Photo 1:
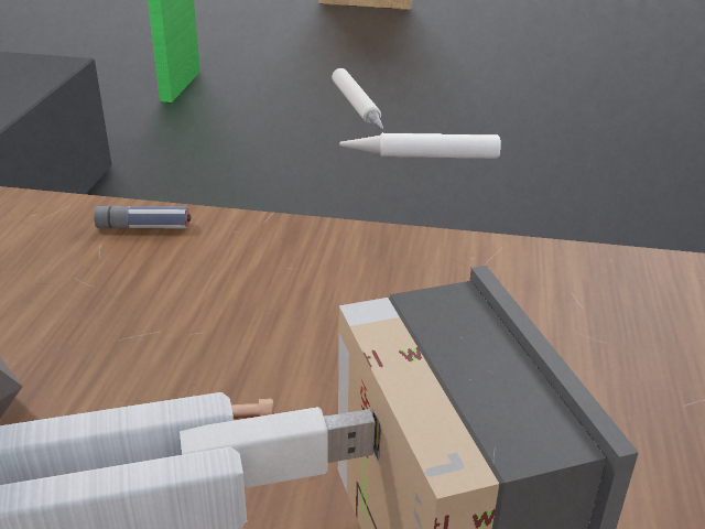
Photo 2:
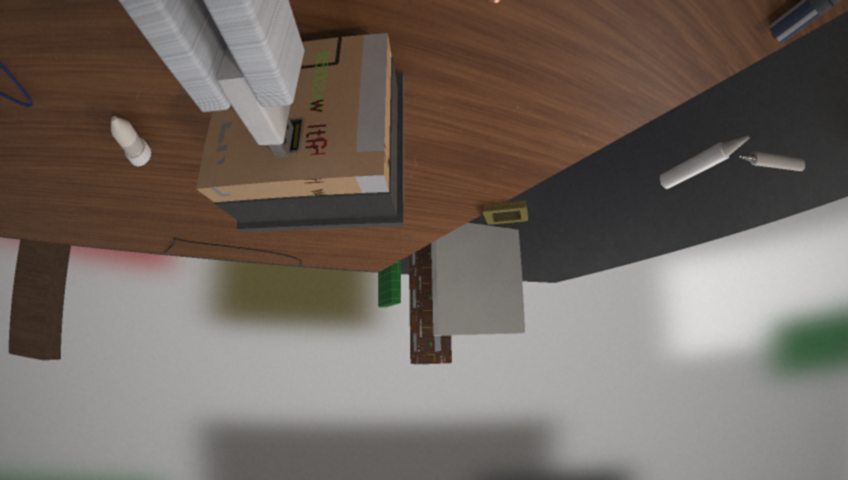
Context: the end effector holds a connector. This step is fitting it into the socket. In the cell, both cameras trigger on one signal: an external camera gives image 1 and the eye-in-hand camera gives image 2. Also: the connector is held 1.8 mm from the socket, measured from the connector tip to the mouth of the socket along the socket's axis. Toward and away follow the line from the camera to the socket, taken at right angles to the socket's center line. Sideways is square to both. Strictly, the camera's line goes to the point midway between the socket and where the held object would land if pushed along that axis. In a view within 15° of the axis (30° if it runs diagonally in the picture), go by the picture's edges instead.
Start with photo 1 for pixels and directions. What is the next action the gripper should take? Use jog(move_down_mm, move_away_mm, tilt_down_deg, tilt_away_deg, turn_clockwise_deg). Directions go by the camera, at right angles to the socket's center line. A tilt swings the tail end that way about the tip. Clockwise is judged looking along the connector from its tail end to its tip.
jog(1.2, 4.2, 2, -2, -2)
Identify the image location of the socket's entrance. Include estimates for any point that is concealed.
(375, 436)
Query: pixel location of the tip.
(371, 432)
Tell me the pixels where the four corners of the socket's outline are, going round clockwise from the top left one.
(373, 410), (380, 424), (378, 461), (371, 447)
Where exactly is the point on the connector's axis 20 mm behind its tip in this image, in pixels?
(291, 445)
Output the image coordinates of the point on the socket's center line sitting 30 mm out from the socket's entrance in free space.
(257, 462)
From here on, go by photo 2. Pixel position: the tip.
(284, 142)
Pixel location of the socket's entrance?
(293, 134)
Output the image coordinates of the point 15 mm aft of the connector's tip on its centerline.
(271, 119)
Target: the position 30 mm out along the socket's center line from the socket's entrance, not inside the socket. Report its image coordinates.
(261, 84)
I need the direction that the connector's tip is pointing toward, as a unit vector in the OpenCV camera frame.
[-0.02, 0.25, 0.97]
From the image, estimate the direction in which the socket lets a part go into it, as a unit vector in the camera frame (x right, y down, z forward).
[0.04, 0.25, 0.97]
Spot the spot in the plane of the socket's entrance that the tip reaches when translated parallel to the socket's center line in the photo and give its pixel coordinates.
(286, 145)
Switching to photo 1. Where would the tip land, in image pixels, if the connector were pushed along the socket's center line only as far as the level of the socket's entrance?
(378, 430)
